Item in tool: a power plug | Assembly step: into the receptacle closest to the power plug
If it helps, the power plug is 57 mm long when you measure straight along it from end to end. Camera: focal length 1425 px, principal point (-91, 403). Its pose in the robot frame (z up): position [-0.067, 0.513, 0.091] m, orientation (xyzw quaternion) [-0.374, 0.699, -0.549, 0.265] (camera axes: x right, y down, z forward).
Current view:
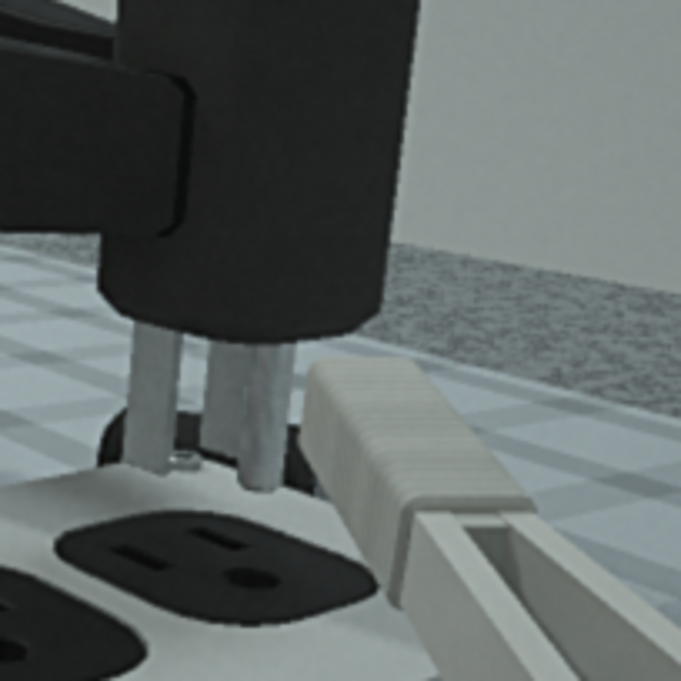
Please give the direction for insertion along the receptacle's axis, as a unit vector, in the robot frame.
[0.00, 0.00, -1.00]
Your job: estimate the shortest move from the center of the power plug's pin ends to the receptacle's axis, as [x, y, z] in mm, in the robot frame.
[-0.4, 0.0, 0.0]
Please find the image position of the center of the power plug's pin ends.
(218, 473)
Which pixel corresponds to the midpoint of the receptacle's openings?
(212, 561)
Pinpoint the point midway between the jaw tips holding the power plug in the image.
(278, 156)
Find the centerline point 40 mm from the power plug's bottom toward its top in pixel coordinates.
(254, 114)
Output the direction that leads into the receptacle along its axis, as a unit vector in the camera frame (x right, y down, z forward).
[-0.04, 0.97, 0.26]
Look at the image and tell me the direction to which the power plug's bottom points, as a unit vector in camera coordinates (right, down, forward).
[-0.04, 0.97, 0.26]
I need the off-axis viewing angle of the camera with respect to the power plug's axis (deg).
73°
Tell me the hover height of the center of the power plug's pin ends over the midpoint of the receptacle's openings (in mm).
10.6 mm
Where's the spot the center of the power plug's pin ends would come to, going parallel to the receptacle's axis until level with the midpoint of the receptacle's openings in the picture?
(209, 560)
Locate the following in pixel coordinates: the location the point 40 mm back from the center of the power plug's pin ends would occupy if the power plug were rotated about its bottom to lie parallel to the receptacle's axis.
(254, 114)
